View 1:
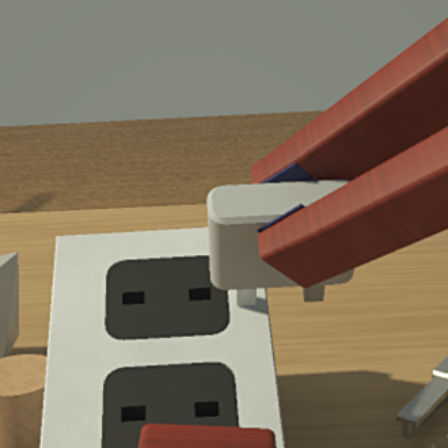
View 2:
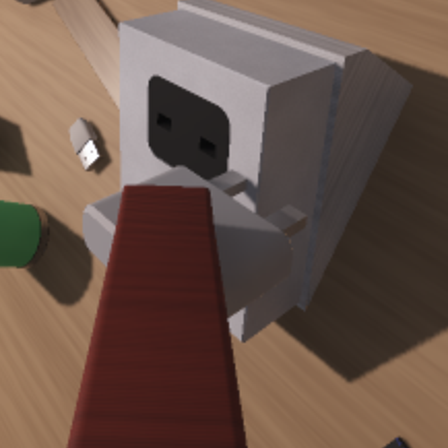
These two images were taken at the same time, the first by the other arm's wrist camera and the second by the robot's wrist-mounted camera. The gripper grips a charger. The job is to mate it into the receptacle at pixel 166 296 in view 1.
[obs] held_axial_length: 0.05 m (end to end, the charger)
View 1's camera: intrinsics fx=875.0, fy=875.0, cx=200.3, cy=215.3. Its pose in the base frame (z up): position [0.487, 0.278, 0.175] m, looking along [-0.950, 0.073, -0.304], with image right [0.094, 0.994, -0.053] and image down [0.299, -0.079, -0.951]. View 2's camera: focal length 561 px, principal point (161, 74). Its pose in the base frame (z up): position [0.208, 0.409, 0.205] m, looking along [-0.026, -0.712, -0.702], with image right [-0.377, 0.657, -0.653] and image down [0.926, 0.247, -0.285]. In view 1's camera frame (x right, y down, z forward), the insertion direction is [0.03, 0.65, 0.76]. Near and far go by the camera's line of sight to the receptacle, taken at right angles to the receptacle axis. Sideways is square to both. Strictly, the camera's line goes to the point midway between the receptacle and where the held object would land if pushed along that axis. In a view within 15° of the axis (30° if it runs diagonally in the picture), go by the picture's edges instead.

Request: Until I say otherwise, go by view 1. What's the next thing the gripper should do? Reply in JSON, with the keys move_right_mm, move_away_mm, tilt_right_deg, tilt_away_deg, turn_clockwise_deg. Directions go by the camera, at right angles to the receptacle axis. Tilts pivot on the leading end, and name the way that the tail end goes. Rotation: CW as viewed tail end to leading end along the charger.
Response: {"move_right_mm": -37.1, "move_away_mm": 2.5, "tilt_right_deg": 0, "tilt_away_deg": 0, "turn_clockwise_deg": 0}
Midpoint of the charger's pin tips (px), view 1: (279, 299)
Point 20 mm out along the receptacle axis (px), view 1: (162, 258)
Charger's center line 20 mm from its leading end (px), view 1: (281, 262)
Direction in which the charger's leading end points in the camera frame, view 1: [0.03, 0.65, 0.76]
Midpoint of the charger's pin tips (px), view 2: (267, 196)
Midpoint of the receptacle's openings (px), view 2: (184, 134)
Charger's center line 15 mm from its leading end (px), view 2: (231, 215)
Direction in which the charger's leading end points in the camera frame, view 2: [0.78, -0.23, 0.59]
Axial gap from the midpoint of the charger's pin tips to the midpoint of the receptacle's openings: 0.1 mm
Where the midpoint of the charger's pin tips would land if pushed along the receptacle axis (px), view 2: (268, 196)
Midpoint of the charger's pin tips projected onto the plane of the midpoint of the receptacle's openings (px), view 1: (279, 299)
